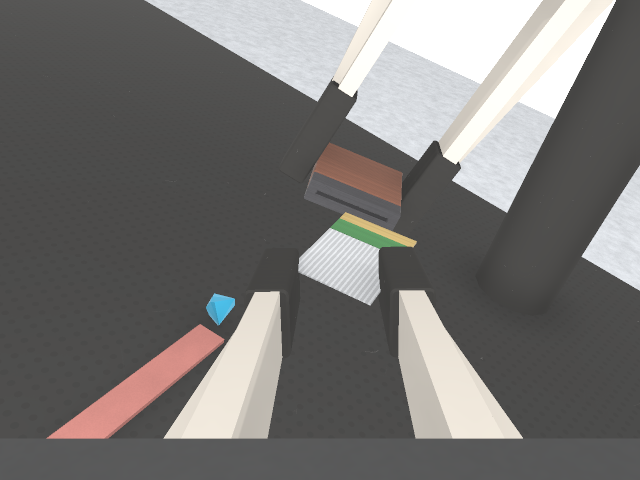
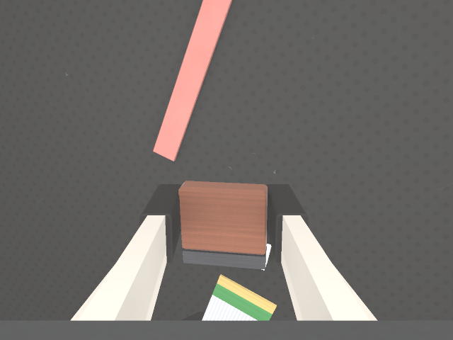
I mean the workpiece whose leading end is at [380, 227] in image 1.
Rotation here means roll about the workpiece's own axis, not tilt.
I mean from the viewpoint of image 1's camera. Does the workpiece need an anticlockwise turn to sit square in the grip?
yes
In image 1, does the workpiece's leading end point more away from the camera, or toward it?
away
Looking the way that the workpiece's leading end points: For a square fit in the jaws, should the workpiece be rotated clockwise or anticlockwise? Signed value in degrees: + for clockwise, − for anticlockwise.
-11
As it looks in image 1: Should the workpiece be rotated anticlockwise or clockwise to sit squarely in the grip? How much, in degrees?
11 degrees anticlockwise
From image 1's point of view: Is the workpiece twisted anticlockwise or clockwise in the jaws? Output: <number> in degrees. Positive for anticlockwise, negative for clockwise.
-11
